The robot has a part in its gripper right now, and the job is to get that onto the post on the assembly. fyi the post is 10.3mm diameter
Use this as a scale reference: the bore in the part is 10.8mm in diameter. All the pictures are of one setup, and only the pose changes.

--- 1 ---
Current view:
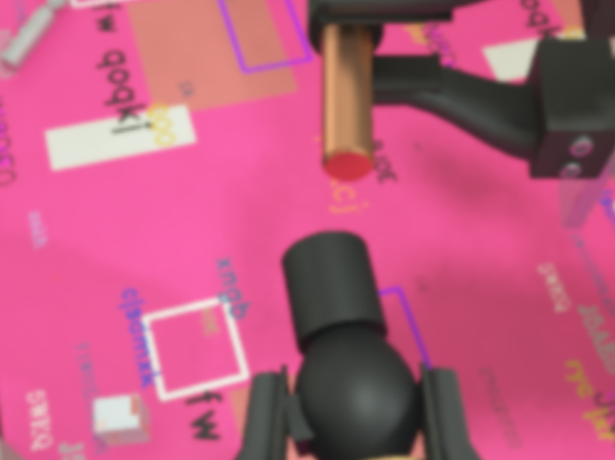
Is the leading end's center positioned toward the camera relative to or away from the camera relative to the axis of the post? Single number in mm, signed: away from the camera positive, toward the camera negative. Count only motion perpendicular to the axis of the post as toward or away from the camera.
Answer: 6.1
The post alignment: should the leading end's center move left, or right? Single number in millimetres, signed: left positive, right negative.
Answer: -4.8
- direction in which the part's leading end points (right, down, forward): [-0.19, -0.91, 0.36]

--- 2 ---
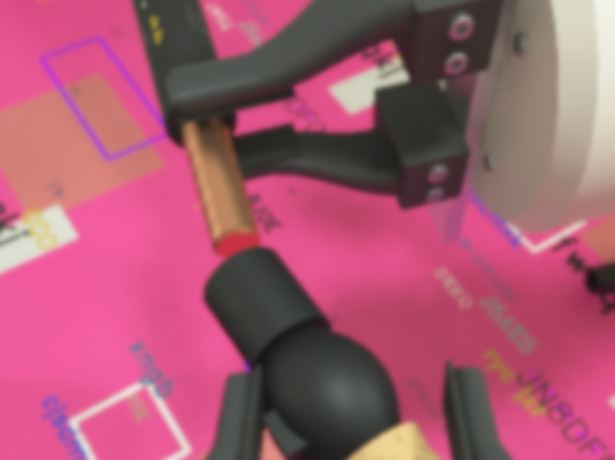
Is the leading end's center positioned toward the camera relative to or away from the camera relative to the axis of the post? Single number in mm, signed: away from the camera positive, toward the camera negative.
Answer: -4.8
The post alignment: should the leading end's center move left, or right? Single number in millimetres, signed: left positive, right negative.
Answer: -1.1
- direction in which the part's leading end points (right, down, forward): [-0.56, -0.75, 0.36]

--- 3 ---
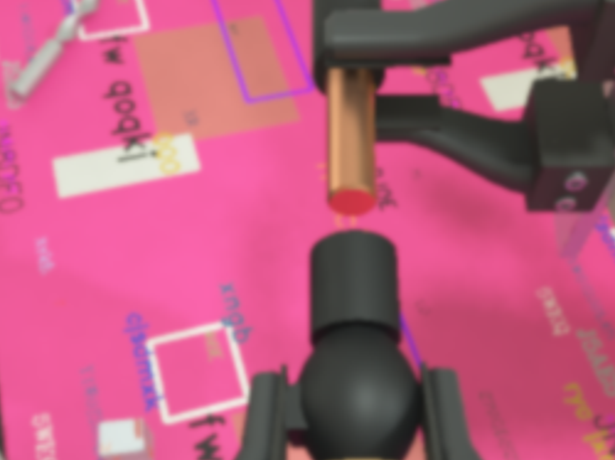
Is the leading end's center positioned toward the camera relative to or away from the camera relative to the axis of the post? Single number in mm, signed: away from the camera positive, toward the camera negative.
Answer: 0.0
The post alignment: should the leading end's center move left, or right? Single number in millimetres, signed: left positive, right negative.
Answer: 0.0
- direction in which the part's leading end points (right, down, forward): [-0.01, -0.92, 0.38]

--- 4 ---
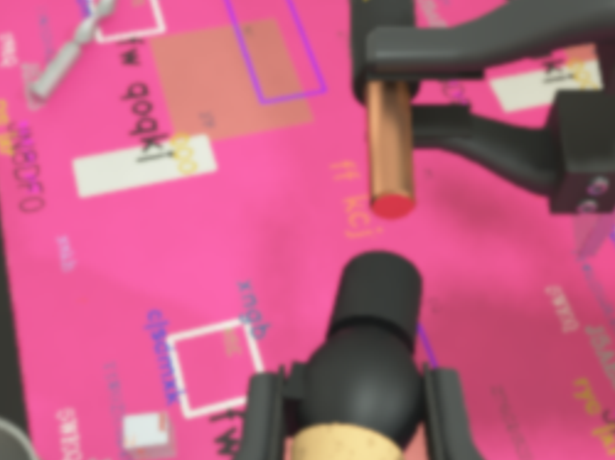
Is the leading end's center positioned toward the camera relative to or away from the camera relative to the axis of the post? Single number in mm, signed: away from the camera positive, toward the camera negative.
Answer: -0.5
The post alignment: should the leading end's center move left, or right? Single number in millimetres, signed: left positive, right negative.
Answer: -3.1
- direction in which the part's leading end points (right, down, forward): [0.17, -0.75, 0.64]

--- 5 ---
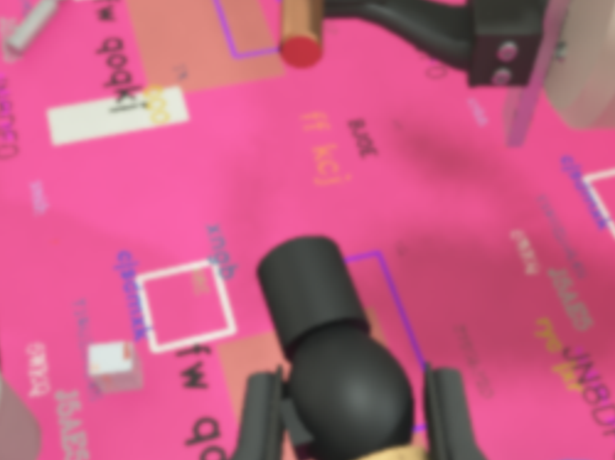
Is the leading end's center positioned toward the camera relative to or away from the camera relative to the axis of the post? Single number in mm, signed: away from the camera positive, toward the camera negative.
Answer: -0.1
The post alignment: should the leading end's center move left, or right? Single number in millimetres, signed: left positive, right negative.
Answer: 0.0
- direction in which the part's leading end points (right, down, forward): [-0.31, -0.87, 0.39]

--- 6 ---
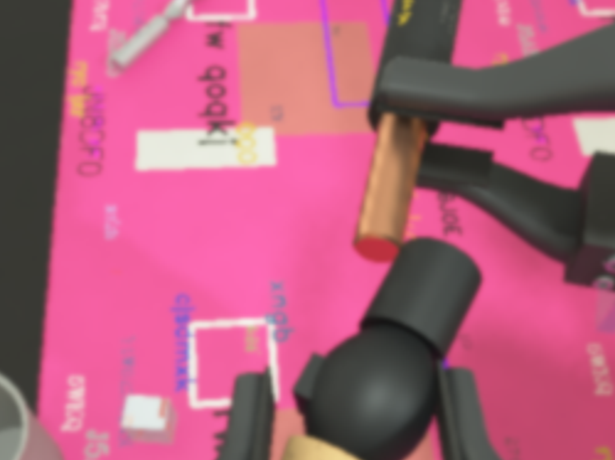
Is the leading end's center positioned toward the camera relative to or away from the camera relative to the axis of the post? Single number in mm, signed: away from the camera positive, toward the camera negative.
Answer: -3.4
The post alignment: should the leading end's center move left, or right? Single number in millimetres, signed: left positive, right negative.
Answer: 12.9
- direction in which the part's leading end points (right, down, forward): [0.46, -0.82, 0.33]

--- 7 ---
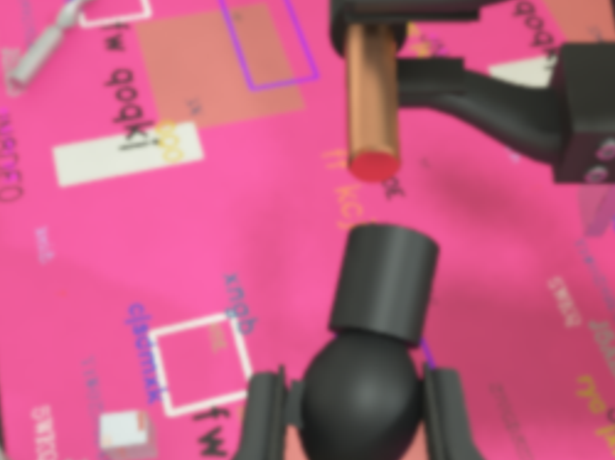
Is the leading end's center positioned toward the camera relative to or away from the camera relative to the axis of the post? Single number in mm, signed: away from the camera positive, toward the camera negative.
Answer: 2.4
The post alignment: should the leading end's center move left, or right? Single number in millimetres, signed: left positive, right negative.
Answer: 3.0
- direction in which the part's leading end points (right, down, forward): [0.21, -0.97, 0.10]

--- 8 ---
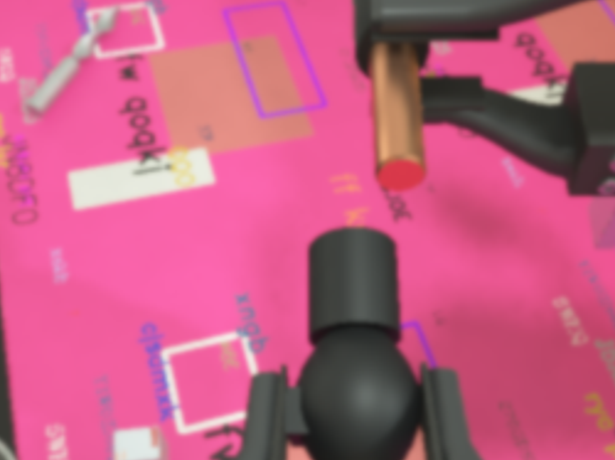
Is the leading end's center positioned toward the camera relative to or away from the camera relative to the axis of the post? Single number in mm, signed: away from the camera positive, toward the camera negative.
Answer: 2.3
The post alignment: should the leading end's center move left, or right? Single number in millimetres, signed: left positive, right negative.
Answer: -10.0
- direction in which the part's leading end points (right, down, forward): [-0.02, -0.95, 0.31]
